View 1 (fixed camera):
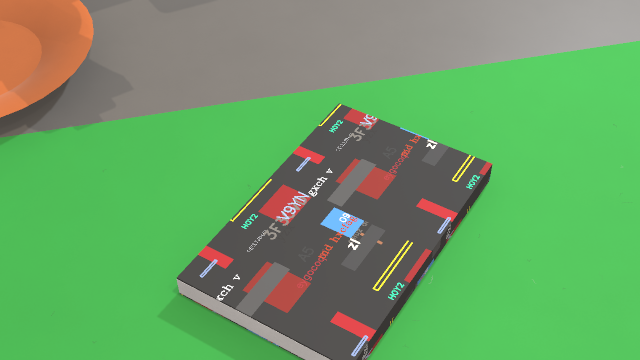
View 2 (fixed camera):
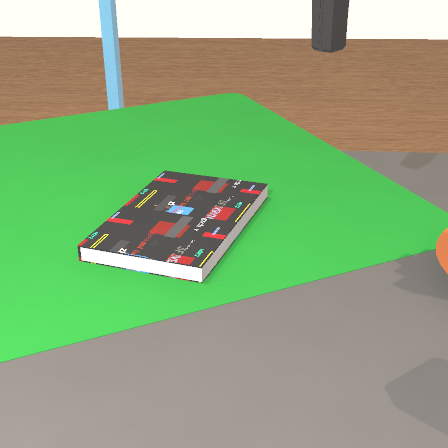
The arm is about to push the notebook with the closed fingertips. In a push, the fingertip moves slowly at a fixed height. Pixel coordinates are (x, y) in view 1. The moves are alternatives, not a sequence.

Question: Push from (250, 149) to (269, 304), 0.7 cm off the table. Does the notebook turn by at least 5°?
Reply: Yes

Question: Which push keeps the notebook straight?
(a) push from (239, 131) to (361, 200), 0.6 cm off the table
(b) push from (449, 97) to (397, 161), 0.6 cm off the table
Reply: (b)

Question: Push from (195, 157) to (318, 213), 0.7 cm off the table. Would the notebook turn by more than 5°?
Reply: No
